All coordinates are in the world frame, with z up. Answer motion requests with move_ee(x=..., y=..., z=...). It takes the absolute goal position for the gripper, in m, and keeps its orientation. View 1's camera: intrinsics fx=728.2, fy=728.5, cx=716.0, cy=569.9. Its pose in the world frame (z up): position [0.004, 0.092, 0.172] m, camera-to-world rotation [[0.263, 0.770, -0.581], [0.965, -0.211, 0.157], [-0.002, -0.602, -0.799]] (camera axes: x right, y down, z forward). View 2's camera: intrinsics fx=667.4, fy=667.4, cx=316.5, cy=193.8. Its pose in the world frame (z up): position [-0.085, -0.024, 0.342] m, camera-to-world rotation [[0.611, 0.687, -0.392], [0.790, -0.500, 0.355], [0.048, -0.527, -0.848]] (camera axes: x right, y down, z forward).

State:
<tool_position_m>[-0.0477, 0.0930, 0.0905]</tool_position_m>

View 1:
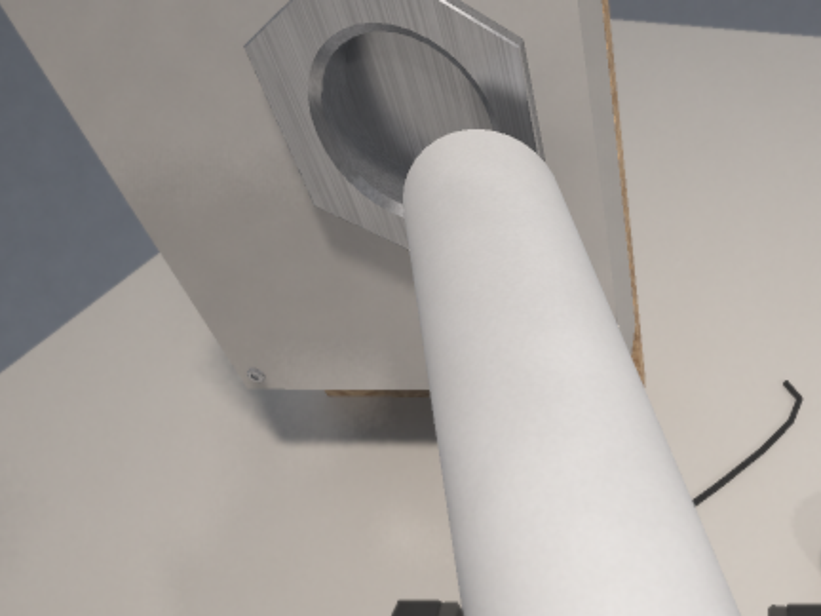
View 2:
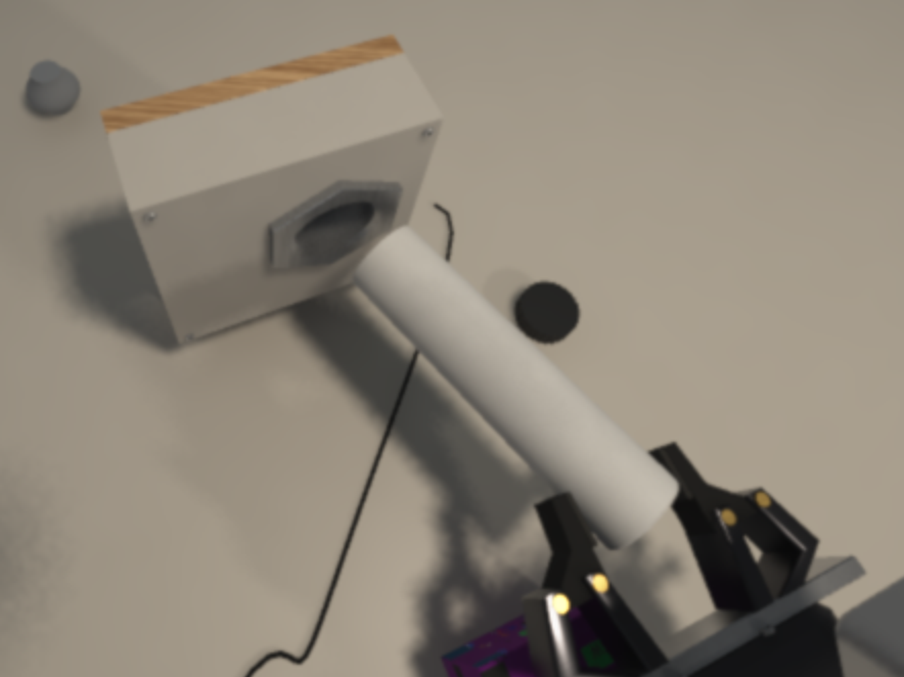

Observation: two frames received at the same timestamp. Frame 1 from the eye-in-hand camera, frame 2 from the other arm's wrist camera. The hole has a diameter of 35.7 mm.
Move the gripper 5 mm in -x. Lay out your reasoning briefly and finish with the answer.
Now at [-0.0477, 0.0930, 0.0905]
Move by [-0.0050, 0.0000, 0.0000]
x: -0.0477 - 0.0050 = -0.0527
y: 0.0930 + 0.0000 = 0.0930
z: 0.0905 + 0.0000 = 0.0905
=> move_ee(x=-0.0527, y=0.0930, z=0.0905)
